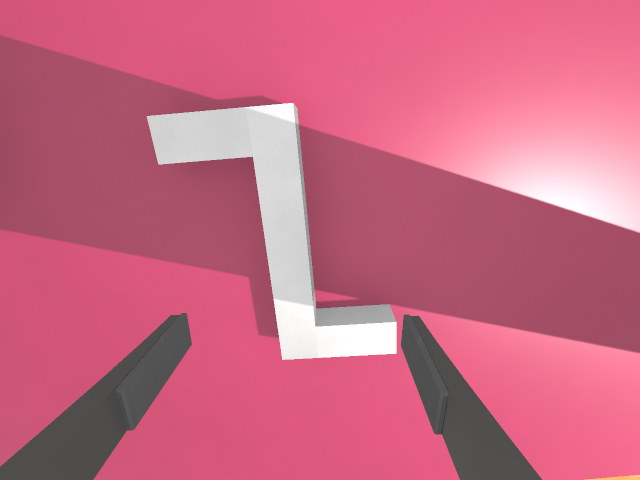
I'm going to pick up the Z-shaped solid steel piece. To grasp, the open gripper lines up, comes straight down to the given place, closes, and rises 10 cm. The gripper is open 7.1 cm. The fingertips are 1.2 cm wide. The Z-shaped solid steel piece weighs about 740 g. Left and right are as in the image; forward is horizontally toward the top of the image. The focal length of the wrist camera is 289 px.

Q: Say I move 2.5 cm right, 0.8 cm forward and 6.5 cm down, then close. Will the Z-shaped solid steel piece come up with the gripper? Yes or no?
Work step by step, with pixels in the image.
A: Open fingertips: [287, 245] and [418, 245]
Their height above the table: 1.2 cm
Way in: a finger hits the Z-shaped solid steel piece at [283, 259].
Answer: No

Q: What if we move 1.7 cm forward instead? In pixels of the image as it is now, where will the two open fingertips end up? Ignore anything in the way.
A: [183, 283] and [406, 284]

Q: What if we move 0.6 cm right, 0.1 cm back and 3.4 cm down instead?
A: [237, 286] and [396, 286]

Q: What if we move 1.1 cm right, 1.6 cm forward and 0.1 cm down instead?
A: [216, 284] and [438, 285]

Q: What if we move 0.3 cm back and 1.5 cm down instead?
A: [208, 310] and [391, 311]

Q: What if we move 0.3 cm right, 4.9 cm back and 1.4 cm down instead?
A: [227, 406] and [391, 408]

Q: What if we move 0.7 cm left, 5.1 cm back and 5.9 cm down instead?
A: [235, 343] and [356, 344]

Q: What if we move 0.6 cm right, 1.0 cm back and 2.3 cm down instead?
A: [231, 316] and [399, 317]

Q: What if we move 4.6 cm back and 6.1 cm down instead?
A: [247, 333] and [368, 334]
